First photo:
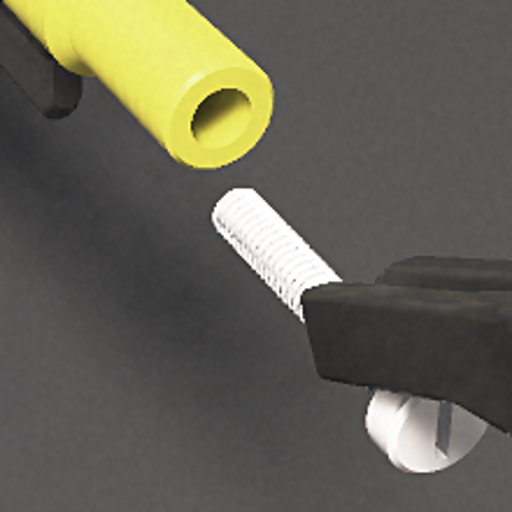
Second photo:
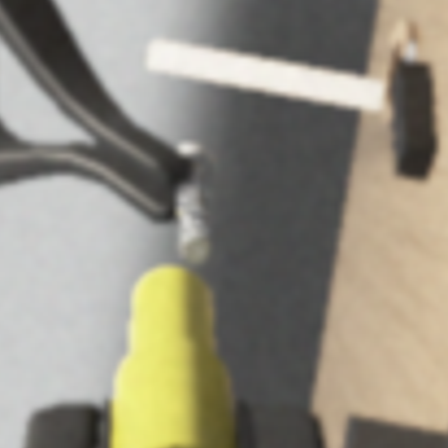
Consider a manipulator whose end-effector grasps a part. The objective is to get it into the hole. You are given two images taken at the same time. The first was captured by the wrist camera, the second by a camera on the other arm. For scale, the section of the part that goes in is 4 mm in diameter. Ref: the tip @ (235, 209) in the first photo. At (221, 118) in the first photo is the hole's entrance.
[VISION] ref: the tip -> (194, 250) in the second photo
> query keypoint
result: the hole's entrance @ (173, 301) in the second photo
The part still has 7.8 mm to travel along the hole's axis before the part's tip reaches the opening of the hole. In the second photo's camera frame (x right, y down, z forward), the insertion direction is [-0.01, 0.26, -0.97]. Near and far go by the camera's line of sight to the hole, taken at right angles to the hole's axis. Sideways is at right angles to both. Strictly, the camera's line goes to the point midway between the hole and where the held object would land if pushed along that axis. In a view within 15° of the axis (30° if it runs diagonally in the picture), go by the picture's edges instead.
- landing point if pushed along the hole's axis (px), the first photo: (186, 158)
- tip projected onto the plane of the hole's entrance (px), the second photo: (196, 279)
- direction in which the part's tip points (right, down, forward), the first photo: [-0.34, -0.47, 0.82]

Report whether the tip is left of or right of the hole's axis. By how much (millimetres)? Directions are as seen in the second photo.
right, 2.9 mm

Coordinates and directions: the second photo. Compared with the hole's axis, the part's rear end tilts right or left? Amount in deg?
0 degrees
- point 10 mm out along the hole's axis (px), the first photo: (287, 182)
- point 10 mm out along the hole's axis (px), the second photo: (172, 263)

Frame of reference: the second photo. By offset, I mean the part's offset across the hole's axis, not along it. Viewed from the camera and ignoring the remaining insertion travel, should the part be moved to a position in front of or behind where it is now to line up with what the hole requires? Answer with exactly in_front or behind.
behind
